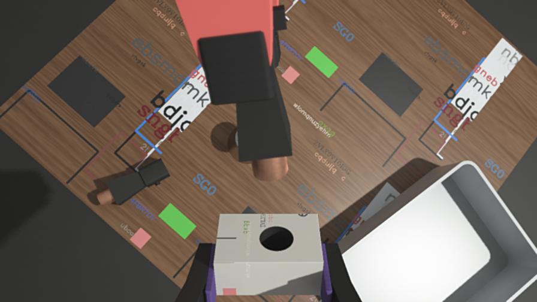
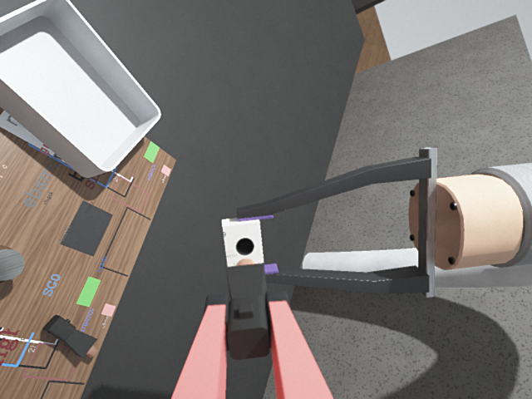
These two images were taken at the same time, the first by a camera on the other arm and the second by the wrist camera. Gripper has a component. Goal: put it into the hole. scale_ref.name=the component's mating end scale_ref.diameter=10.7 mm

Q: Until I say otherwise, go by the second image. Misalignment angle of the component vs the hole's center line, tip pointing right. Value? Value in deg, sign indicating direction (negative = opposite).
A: +6.6

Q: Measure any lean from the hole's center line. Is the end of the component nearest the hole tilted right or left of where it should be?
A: right

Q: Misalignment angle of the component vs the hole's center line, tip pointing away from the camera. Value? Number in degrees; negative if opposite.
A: -7.2

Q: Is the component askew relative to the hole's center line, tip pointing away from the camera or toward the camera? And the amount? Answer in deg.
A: Toward, 7.2 degrees

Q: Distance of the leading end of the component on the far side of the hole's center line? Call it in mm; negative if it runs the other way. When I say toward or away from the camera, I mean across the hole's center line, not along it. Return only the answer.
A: +1.6

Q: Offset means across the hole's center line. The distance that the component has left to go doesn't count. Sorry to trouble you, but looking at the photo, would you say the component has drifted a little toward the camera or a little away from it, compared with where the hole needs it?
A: away

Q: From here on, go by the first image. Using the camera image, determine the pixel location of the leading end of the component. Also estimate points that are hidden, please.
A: x=270, y=172

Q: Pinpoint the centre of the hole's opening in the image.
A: x=276, y=238

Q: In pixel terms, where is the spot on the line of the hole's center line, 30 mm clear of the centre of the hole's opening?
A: x=277, y=166

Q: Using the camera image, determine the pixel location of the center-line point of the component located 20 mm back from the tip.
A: x=261, y=113

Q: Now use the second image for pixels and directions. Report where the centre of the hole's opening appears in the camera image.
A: x=245, y=246

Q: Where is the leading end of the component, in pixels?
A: x=246, y=266

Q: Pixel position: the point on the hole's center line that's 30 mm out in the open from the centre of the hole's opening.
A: x=250, y=265

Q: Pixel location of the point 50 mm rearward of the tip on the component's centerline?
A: x=248, y=336

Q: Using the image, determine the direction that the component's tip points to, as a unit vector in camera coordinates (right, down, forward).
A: [-0.08, -0.34, 0.94]

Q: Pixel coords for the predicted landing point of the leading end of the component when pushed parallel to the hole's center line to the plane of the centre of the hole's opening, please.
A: x=241, y=250

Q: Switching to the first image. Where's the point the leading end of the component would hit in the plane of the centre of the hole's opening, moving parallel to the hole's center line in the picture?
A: x=270, y=233

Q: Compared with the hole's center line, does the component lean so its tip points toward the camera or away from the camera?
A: Toward

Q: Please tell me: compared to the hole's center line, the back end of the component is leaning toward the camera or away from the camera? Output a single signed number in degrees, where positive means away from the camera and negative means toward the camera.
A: +5.4
